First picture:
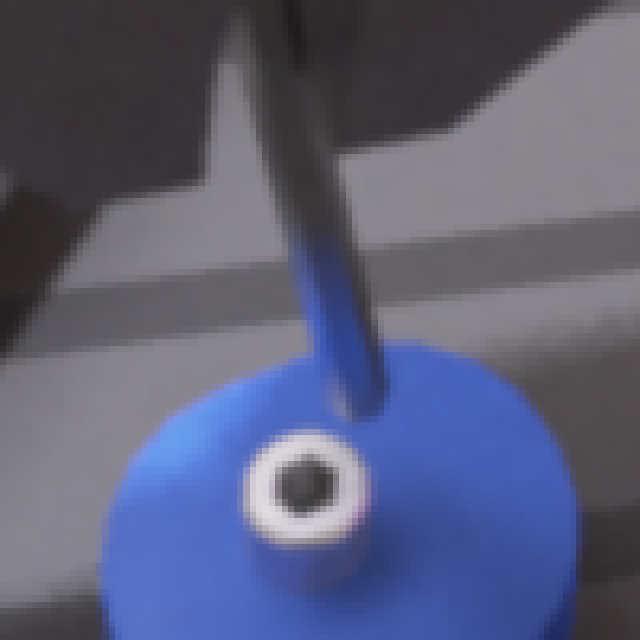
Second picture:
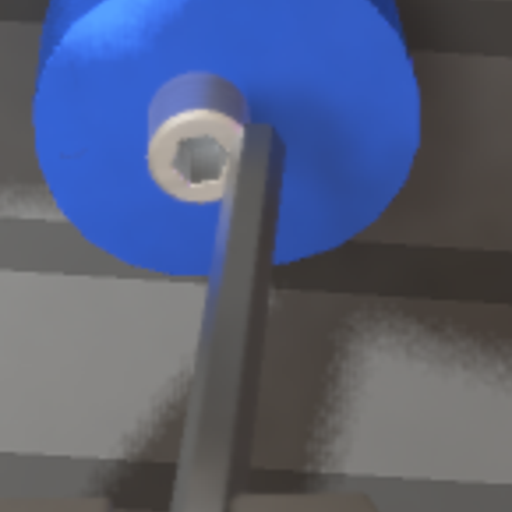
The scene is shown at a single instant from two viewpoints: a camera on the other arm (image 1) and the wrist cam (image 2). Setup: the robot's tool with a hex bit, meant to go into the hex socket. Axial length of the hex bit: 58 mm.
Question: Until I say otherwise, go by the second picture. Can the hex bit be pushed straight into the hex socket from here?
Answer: No. Tilt the hex bit's tail end 8 degrees right, pivoting on its tip. Twist it 11 degrees counterclockwise, as seen from its tail end. Shift the hex bit 3.9 mm left and 2.6 mm to the far side. Then push it straight in.
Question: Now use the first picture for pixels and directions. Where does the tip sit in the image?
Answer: [360, 398]
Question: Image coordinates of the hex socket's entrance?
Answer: [305, 485]
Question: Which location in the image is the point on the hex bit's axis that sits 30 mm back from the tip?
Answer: [281, 86]
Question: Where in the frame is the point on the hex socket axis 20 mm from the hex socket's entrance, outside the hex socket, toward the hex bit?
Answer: [301, 271]
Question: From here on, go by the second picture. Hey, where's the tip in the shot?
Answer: [259, 143]
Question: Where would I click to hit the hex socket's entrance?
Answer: [200, 160]
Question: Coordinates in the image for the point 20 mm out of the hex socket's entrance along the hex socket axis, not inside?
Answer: [210, 362]
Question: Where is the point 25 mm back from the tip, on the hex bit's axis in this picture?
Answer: [220, 420]
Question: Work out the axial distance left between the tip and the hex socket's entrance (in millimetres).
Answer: 2.6 mm
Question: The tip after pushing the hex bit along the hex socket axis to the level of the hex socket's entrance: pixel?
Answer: [256, 121]
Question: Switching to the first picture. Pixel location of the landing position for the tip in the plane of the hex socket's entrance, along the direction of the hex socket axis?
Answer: [360, 424]
